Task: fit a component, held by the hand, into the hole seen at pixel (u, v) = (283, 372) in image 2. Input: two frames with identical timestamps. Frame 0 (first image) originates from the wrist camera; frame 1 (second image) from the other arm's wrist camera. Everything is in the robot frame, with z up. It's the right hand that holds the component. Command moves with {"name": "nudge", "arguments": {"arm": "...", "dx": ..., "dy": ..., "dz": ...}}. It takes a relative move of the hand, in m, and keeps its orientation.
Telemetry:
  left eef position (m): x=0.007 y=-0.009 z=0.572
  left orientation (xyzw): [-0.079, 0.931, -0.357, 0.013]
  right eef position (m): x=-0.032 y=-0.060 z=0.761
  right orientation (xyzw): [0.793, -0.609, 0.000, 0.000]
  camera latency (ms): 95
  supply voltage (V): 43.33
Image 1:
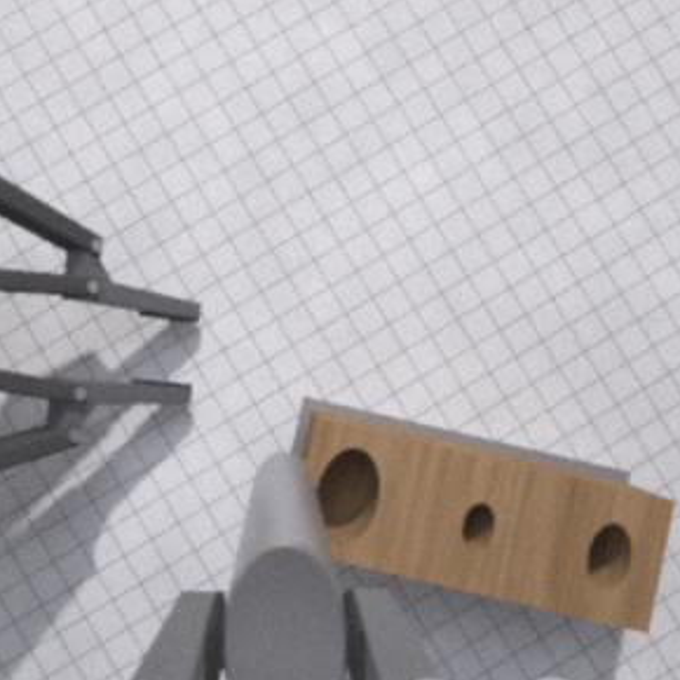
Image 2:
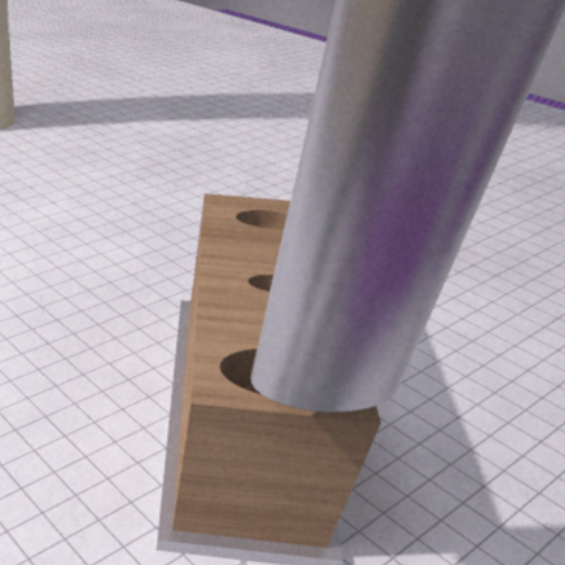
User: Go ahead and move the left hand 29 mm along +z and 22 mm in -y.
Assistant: {"name": "nudge", "arguments": {"arm": "left", "dx": 0.000, "dy": -0.022, "dz": 0.029}}
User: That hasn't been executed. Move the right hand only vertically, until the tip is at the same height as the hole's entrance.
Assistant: {"name": "nudge", "arguments": {"arm": "right", "dx": 0.000, "dy": 0.000, "dz": -0.015}}
